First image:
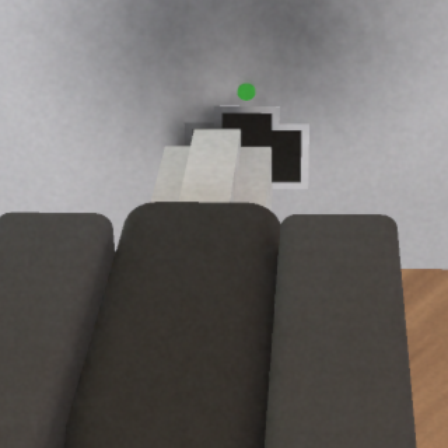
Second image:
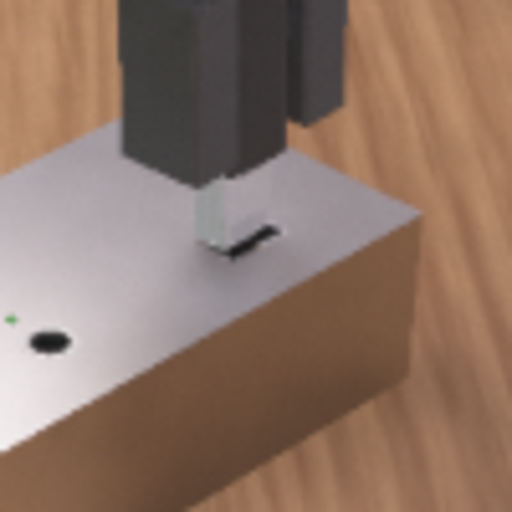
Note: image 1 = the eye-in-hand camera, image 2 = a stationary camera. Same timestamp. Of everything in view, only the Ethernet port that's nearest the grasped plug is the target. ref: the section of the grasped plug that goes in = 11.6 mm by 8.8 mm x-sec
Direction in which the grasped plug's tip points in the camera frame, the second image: [0.05, 0.84, 0.54]
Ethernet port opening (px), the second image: (242, 236)
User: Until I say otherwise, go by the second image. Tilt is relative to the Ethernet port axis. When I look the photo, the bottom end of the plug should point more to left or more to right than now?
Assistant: left
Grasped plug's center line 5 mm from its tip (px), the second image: (232, 205)
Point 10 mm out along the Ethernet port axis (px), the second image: (245, 185)
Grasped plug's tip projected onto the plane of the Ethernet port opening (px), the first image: (221, 157)
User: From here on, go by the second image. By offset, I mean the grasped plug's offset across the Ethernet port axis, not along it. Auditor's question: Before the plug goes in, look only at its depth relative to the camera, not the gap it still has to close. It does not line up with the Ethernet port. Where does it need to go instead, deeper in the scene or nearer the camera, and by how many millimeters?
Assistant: Deeper in the scene, 2.4 mm
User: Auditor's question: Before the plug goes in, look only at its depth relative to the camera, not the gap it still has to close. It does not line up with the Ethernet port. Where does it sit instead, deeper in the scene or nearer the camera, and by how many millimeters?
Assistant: Nearer the camera, 2.4 mm
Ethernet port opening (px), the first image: (247, 156)
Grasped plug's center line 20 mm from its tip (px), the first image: (199, 290)
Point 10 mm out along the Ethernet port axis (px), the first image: (242, 211)
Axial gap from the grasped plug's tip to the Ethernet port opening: 2.6 mm
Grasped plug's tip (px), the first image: (219, 171)
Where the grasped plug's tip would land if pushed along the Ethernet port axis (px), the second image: (231, 243)
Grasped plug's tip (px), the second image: (232, 230)
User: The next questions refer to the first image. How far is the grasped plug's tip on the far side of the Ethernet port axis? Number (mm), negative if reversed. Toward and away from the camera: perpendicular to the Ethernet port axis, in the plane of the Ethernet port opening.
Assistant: +0.6
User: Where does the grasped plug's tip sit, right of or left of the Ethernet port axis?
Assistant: Left
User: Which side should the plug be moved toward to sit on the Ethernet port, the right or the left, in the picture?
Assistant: right
